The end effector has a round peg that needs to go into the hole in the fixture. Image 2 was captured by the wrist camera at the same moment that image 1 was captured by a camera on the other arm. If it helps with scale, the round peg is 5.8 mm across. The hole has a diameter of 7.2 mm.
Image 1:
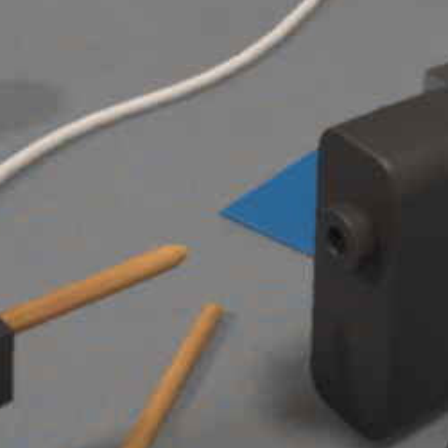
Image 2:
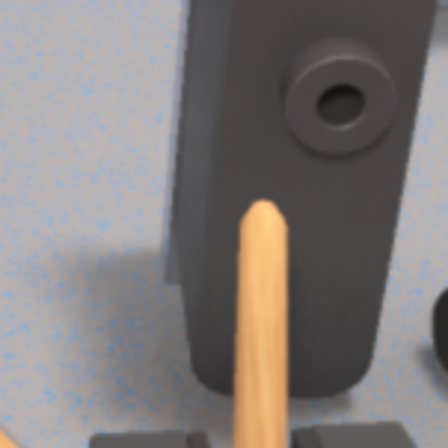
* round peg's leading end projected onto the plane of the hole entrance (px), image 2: [235, 93]
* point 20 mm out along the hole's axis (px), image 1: [270, 270]
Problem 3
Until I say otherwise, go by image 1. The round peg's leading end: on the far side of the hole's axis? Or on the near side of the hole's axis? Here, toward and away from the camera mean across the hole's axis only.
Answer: far side
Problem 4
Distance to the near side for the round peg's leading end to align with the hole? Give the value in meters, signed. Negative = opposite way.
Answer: +0.011
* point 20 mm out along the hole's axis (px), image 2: [365, 173]
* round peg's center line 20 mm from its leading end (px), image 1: [105, 283]
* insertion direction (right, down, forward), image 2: [-0.02, -0.51, 0.86]
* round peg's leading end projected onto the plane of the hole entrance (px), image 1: [296, 205]
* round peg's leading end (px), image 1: [184, 251]
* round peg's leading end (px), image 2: [263, 210]
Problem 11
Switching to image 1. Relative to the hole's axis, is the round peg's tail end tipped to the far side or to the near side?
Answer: far side
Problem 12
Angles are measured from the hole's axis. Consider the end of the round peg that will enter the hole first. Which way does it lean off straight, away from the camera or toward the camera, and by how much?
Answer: Toward the camera, 10°
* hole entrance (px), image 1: [336, 241]
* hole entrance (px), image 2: [341, 106]
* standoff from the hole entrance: 0.033 m
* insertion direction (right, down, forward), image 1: [0.74, -0.24, 0.63]
